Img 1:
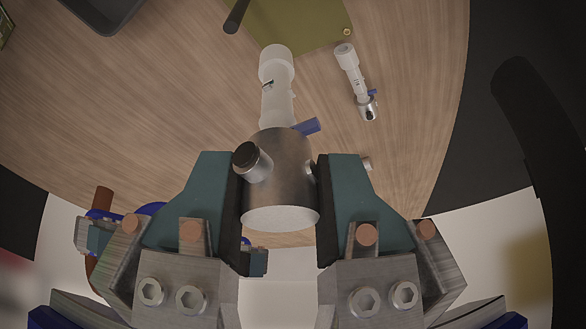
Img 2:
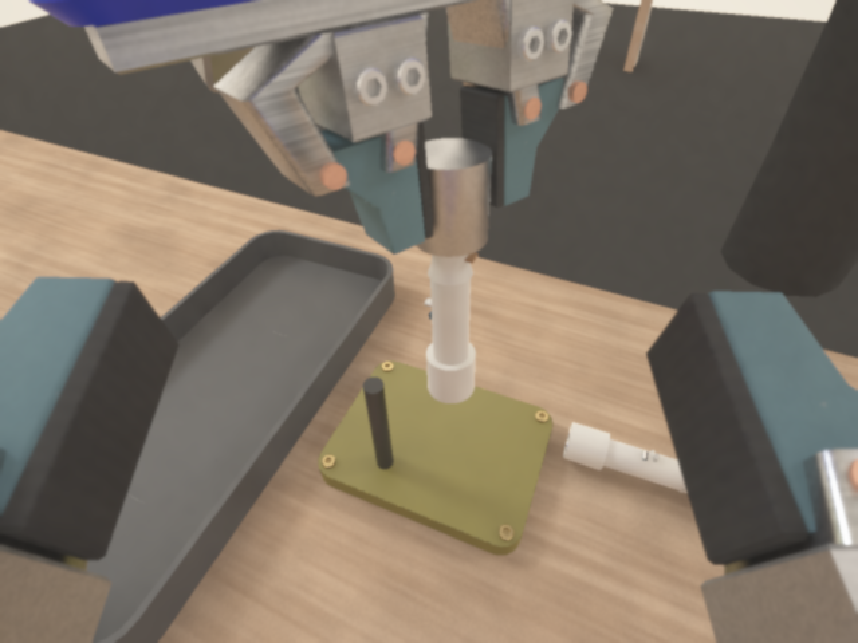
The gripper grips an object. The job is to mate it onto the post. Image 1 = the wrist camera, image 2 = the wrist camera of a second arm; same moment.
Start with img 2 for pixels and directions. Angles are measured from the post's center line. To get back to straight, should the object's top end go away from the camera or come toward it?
Toward
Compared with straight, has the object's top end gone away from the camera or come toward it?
Away
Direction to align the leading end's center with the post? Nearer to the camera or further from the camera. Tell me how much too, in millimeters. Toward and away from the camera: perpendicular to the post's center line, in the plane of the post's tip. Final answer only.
Further, 3.4 mm
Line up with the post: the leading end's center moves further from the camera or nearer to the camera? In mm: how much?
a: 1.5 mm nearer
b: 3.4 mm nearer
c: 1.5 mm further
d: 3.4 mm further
d
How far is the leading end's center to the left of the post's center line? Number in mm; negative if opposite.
-25.4
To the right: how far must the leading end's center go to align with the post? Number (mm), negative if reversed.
-25.4
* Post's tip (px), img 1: (230, 27)
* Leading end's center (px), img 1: (276, 57)
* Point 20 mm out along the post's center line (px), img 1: (220, 50)
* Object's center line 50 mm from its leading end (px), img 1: (277, 136)
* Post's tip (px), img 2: (373, 385)
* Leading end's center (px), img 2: (451, 386)
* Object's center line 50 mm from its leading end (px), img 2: (450, 254)
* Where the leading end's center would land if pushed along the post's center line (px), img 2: (451, 387)
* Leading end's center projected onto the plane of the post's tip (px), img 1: (276, 56)
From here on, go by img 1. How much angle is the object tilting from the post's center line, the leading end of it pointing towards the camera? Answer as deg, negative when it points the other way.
-5
